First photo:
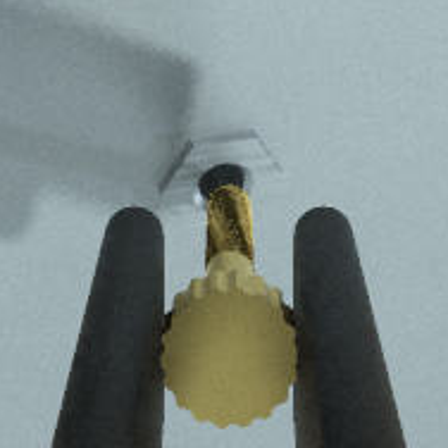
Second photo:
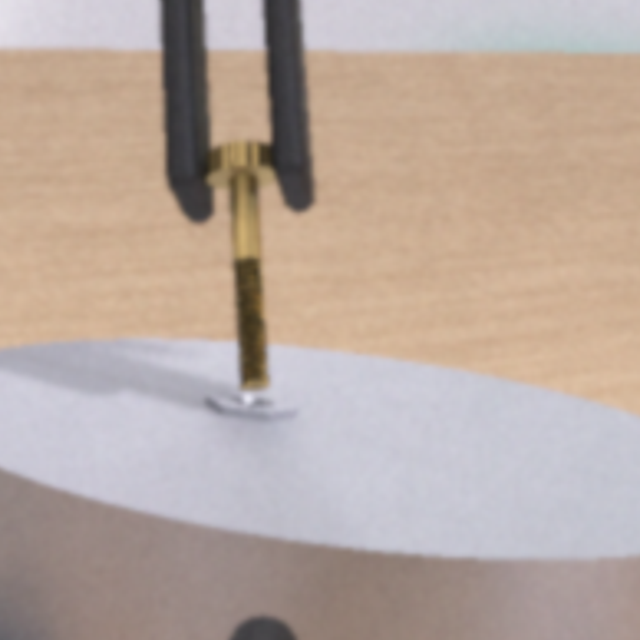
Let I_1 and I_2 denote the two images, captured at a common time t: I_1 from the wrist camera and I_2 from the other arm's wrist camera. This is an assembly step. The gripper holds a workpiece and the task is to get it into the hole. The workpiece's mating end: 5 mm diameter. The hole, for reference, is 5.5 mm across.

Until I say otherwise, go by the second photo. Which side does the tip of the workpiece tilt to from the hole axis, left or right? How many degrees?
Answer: right, 11 deg
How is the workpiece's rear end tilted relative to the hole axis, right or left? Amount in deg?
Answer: left, 11 deg
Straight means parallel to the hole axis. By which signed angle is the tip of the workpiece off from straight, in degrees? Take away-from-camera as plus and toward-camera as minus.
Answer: -25°
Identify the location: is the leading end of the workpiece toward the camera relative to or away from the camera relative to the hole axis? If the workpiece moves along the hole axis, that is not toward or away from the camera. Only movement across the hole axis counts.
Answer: toward
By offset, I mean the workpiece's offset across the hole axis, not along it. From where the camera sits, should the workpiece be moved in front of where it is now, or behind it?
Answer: behind
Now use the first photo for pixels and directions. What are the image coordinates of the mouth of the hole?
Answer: (223, 187)
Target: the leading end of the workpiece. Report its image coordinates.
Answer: (229, 205)
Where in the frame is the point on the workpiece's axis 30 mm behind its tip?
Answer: (229, 315)
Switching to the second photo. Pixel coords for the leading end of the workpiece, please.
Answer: (254, 388)
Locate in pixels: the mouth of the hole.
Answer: (252, 401)
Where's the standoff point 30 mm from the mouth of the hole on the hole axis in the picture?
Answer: (279, 209)
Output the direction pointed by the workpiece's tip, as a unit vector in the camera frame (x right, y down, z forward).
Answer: [0.11, 0.91, -0.41]
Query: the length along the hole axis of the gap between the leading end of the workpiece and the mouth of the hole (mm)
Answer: 2 mm
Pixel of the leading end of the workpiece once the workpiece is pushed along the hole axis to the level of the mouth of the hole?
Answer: (252, 402)
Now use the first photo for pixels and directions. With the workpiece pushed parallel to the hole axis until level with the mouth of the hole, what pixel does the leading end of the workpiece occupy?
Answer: (224, 192)
